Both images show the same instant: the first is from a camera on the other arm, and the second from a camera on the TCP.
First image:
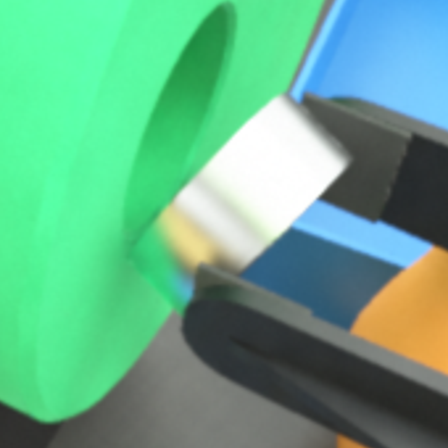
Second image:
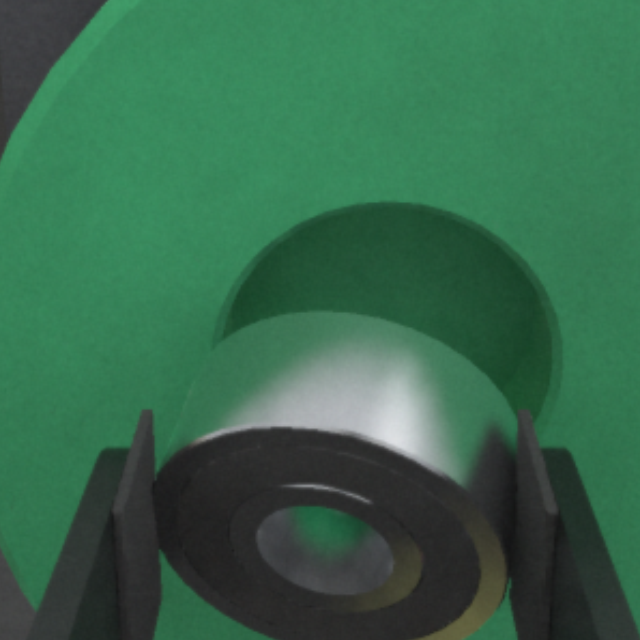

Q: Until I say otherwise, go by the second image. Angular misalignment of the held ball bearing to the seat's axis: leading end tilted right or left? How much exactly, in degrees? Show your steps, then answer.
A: Leading end at (353, 436)
10 mm back along its center line: (334, 512)
If it were straight, that would be at (354, 489)
The difference has a component of 21.2 px left
At about 10.13 px/mm, that's 21.2 / 10.13 = 2.1 mm
Its back end leans asin(2.1 / 10) = 12° that way, so its leading end points right
Final answer: Right, 12°

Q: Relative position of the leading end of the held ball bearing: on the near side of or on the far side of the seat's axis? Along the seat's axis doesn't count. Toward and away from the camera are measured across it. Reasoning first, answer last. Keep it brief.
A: The second image: leading end at (353, 436), seat at (386, 367)
The first image: leading end at (205, 177), seat at (180, 125)
Let g be the gap along the axis, d the offset away from the second image's camera, and s the offset to the right in the second image
s ≈ -3.8 mm
In the second image it looks 6.9 mm out along the axis: 0.46 g + 0.89 d + 0.03 s = 6.9
In the first image it looks 6.9 mm out along the axis: 0.97 g + 0.19 d + 0.14 s = 6.9
Solving: g = 6.8 mm, d = 4.4 mm
Final answer: Far side

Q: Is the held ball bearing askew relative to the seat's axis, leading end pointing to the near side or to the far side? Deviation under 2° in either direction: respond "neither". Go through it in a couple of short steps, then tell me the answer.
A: Leading end at (353, 436)
10 mm back along its center line: (334, 512)
If it were straight, that would be at (354, 489)
The difference has a component of 27.2 px to the far side
At about 8.78 px/mm, that's 27.2 / 8.78 = 3.1 mm
Its back end leans asin(3.1 / 10) = 18° that way, so its leading end points to the near side
Final answer: Near side
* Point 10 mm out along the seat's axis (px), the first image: (237, 150)
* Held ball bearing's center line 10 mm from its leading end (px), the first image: (248, 222)
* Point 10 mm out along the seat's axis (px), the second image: (389, 413)
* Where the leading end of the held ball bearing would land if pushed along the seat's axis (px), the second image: (353, 404)
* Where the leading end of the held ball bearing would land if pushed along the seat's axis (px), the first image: (167, 160)

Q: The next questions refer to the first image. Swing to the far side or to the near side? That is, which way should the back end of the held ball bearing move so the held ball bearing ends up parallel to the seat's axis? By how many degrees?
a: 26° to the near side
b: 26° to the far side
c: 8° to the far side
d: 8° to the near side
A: d

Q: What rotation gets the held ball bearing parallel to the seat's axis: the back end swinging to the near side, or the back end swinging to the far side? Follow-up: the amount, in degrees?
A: Near side, 8°
